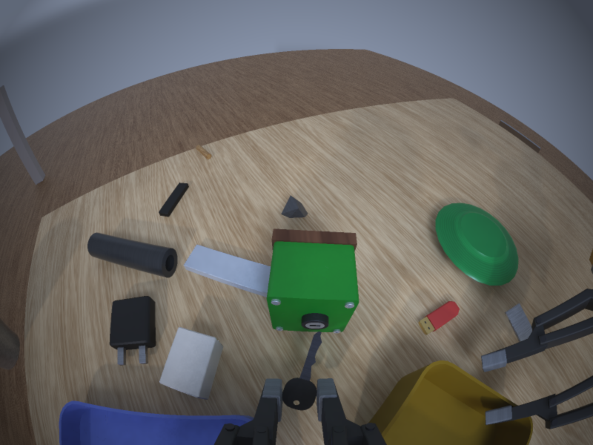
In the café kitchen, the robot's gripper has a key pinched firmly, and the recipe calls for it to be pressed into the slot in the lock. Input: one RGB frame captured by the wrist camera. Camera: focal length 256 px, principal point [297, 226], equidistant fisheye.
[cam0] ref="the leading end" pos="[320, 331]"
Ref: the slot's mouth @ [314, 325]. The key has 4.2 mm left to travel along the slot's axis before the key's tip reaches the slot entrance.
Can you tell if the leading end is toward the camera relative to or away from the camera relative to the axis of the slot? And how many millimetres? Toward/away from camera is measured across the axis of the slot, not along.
Away, 1 mm
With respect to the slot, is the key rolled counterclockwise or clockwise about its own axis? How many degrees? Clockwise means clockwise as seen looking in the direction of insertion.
Can't tell exactly from this view: probably between 10.0° clockwise and 36.0° counterclockwise. I'd look again from closer, or from another side.
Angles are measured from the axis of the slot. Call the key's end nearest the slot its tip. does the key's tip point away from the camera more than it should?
no
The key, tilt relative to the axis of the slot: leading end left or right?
Right
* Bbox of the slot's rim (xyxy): [309, 324, 320, 326]
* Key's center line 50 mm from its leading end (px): [296, 402]
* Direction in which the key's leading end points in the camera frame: [0.31, -0.85, 0.43]
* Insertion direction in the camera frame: [0.05, -0.75, 0.66]
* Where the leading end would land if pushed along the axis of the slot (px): [320, 325]
